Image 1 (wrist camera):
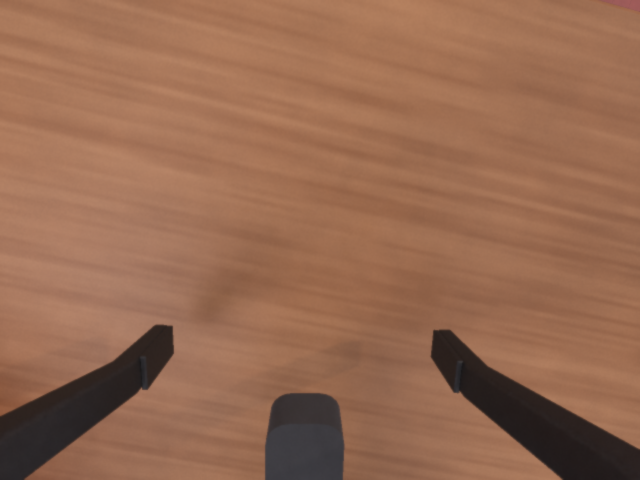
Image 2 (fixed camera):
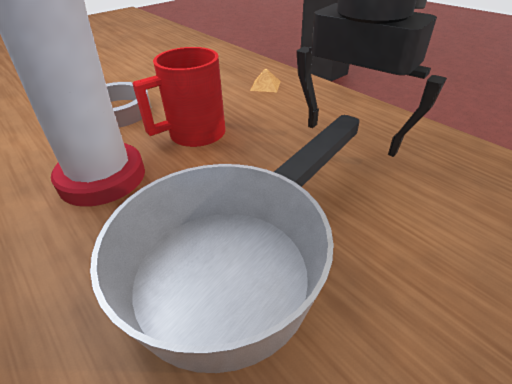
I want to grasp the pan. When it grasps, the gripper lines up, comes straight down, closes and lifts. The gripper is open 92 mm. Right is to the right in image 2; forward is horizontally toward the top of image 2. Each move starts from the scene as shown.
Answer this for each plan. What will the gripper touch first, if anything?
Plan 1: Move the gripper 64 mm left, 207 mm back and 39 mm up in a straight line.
The pan
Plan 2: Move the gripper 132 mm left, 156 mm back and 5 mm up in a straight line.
The pan
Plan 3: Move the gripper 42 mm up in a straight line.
Nothing
